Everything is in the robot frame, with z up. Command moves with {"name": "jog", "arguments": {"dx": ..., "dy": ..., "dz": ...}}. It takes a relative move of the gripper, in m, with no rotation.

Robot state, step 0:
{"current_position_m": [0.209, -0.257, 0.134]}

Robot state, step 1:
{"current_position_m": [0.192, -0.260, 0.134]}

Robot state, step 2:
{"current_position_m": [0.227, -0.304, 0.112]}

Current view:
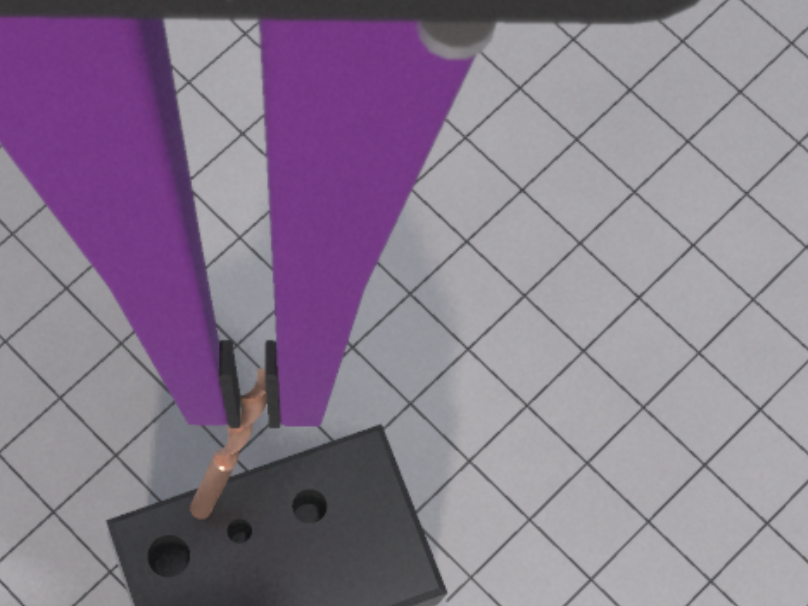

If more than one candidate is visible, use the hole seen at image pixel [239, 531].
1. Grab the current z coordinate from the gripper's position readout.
0.112

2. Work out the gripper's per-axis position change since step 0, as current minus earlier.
[0.018, -0.047, -0.022]
